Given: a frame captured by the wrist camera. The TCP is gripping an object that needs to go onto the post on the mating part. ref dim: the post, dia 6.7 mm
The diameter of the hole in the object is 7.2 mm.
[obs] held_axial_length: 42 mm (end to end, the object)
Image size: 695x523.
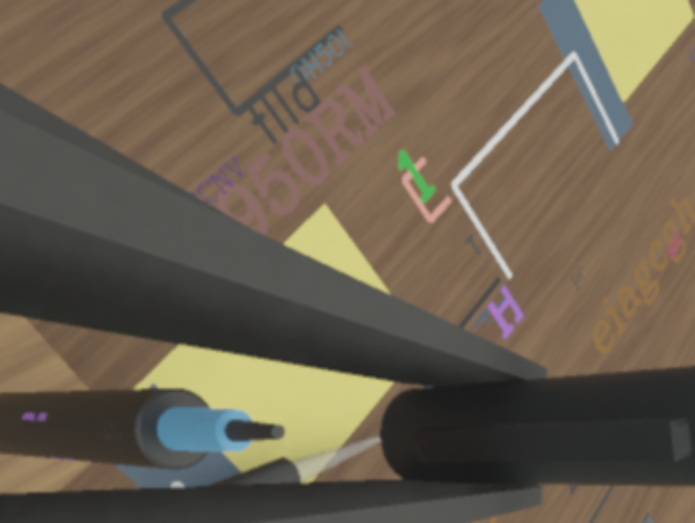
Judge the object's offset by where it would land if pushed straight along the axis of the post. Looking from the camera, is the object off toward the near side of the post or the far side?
Far side
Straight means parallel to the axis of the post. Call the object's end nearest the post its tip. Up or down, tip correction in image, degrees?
Up 2°
